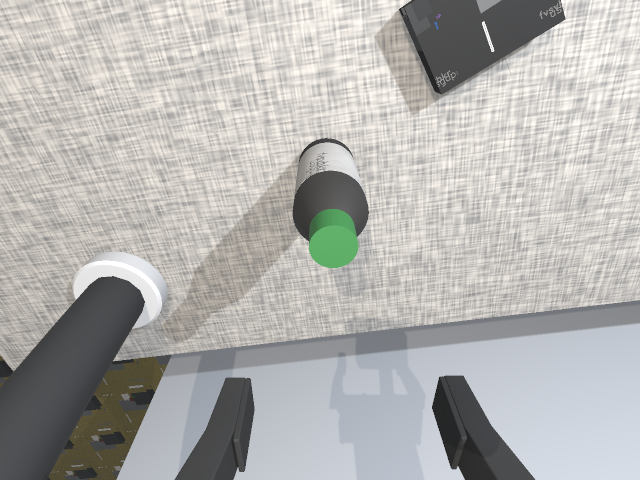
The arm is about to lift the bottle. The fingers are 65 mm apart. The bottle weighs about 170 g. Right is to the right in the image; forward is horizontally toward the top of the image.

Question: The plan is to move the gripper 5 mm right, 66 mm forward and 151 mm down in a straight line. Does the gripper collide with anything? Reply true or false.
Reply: false
